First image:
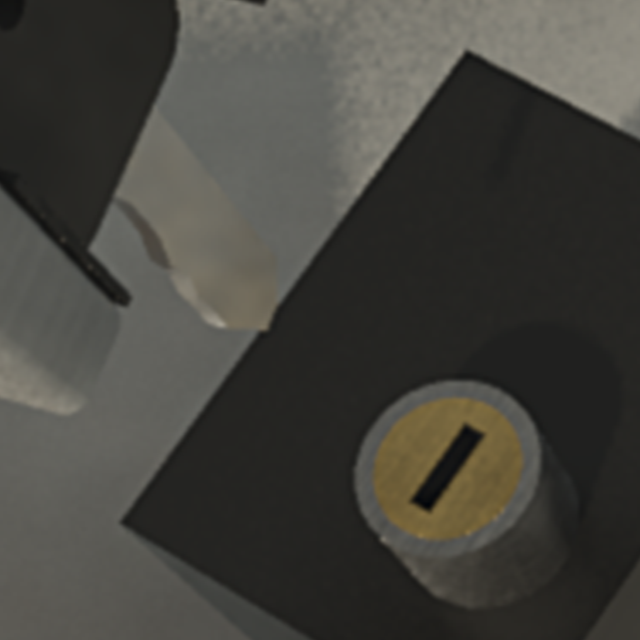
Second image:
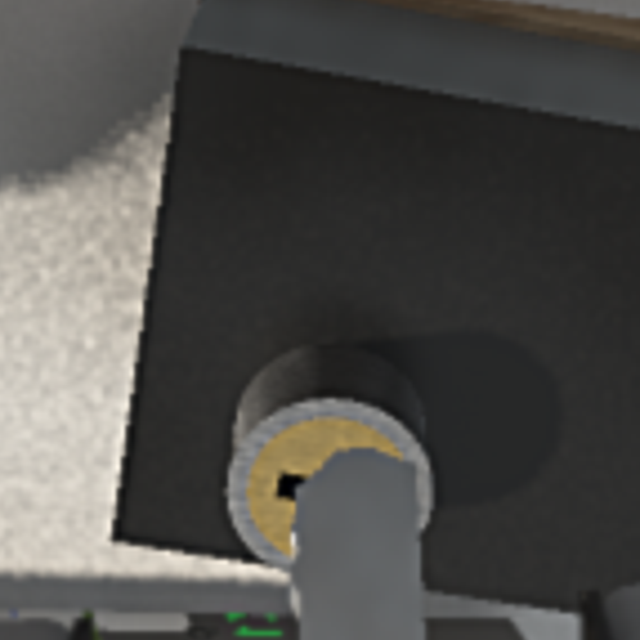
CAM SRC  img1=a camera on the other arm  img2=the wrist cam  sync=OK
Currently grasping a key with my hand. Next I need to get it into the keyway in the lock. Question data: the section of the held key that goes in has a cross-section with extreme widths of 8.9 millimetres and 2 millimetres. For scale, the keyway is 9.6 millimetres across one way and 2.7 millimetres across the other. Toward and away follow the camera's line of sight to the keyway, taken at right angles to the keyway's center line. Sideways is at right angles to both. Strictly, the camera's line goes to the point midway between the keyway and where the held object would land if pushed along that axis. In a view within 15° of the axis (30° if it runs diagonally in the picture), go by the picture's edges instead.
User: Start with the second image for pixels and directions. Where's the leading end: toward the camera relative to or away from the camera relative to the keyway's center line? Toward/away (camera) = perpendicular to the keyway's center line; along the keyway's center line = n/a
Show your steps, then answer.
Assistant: The second image: leading end at (355, 460), keyway at (330, 493)
The first image: leading end at (261, 314), keyway at (447, 468)
Let g be the gap along the axis, d the offset away from the second image's camera, and s the offset to the right in the second image
s ≈ 2.1 mm
In the second image it looks -2.5 mm out along the axis: 0.46 g + 0.89 d - 0.01 s = -2.5
In the first image it looks 20.6 mm out along the axis: 0.52 g - 0.74 d + 0.43 s = 20.6
Solving: g = 19.5 mm, d = -12.9 mm
Final answer: toward
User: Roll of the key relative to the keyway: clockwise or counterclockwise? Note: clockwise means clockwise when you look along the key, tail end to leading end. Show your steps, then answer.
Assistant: Across its leading end, its midline runs from (337, 461) to (373, 459)
Matched to the keyway, that would run from (337, 457) to (373, 463)
So it's rolled about 14° counterclockwise
Final answer: counterclockwise
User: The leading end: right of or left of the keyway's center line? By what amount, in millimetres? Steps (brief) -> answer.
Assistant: Leading end at (355, 460), keyway at (330, 493)
Gap along the axis ≈ 19.6 mm
Pushed straight in, it lands at (353, 360)
Its miss has a component of 23.8 px right
Scale that way ≈ 11.3 px/mm
Offset = 23.8 / 11.3 = 2.1 mm
Final answer: right, 2.1 mm
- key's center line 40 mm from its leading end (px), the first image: (54, 74)
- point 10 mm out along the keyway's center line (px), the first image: (411, 422)
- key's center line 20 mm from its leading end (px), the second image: (352, 606)
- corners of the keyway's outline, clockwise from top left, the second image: (279, 471), (385, 488), (379, 514), (275, 497)
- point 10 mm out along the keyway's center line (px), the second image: (329, 548)
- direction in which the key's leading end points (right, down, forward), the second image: [0.01, -0.39, 0.92]
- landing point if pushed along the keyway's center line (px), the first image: (341, 410)
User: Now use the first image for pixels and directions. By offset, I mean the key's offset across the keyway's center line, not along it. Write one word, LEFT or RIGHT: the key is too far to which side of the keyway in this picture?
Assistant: LEFT
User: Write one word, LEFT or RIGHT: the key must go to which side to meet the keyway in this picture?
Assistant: RIGHT
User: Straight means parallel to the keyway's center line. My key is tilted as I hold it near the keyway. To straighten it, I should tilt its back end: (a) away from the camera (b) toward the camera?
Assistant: a
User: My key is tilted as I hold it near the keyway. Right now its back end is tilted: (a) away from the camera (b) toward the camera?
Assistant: b
